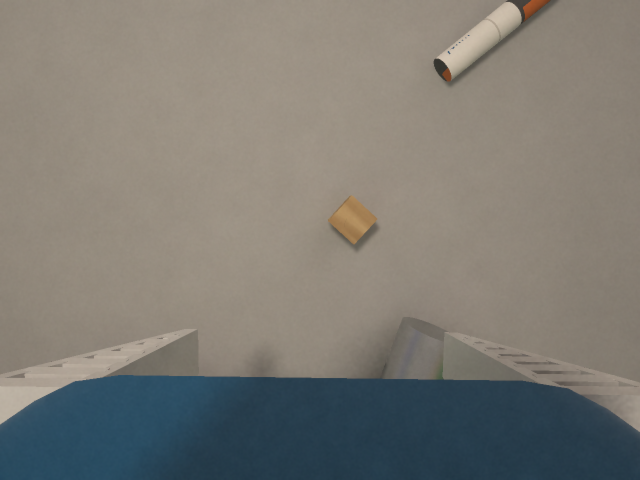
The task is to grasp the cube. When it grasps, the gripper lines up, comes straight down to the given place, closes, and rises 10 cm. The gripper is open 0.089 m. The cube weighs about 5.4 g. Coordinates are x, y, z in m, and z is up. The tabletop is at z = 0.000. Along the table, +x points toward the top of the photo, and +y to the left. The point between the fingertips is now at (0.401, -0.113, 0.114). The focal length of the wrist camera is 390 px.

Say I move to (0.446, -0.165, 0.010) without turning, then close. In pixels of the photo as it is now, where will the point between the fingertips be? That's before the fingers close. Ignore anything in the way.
(406, 218)

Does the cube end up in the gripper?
No

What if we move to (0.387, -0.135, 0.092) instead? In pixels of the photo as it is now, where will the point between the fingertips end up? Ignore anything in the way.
(373, 366)

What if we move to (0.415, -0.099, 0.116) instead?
(283, 316)

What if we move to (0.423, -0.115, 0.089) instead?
(327, 279)
